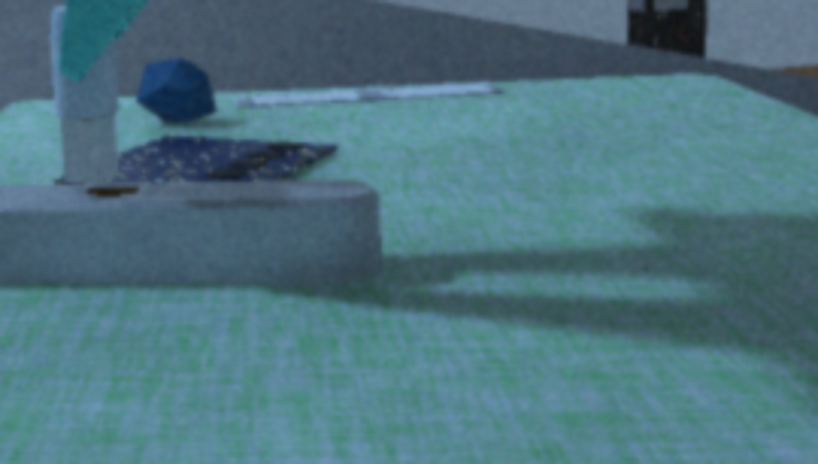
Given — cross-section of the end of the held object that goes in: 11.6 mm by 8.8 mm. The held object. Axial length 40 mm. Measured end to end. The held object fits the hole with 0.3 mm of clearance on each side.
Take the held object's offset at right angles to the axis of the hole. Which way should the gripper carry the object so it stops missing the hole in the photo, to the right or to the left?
It should carry it to the right.

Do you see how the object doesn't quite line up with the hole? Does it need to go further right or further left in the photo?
It needs to go further right.

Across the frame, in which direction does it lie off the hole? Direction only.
left
